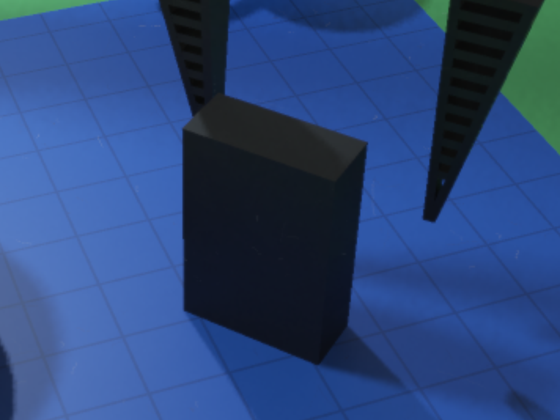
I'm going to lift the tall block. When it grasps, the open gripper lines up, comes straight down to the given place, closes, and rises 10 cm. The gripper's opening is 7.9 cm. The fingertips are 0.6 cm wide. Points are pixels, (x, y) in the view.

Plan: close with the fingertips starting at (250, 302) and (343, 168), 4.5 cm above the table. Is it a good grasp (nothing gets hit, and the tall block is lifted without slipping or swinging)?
Yes.
